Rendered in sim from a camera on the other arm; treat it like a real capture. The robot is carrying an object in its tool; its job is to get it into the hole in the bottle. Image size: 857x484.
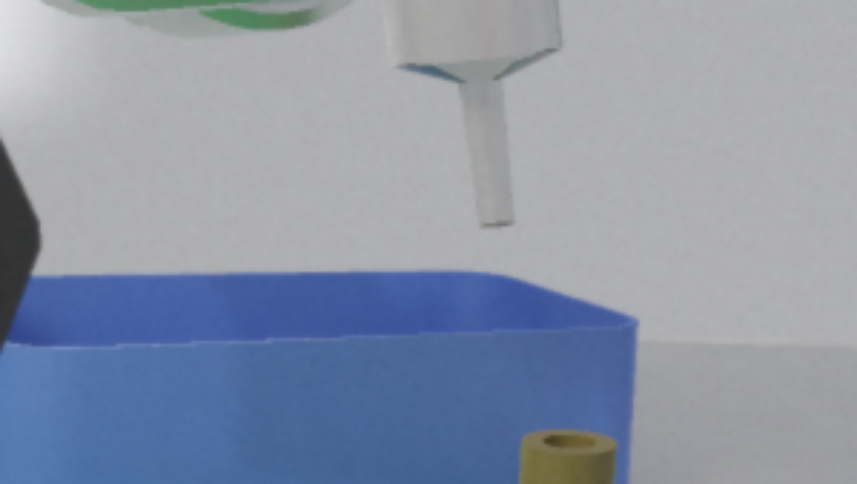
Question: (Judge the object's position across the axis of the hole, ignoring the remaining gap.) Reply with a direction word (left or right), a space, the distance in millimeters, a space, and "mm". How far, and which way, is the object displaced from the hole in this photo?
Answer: left 10.9 mm
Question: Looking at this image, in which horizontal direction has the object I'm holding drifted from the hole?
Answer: To the left.
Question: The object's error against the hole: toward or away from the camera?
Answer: Away
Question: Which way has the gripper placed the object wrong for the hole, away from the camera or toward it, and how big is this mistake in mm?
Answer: Away from the camera, 7.0 mm.
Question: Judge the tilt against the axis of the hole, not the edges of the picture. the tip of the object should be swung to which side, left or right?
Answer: left
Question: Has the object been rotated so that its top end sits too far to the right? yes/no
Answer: no
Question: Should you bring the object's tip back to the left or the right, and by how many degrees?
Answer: The left, 9°
